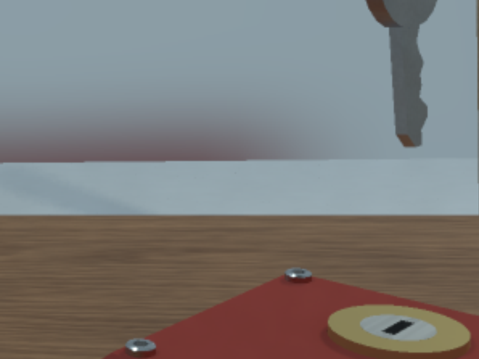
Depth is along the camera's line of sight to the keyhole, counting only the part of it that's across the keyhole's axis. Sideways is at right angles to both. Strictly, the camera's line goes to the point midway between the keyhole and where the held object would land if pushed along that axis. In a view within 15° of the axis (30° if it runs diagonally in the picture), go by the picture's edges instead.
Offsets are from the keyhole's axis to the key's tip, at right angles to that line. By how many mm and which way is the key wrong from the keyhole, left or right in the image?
1 mm right

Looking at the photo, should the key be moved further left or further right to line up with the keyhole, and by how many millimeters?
Further left, 1 mm

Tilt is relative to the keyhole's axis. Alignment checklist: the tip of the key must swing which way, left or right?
left
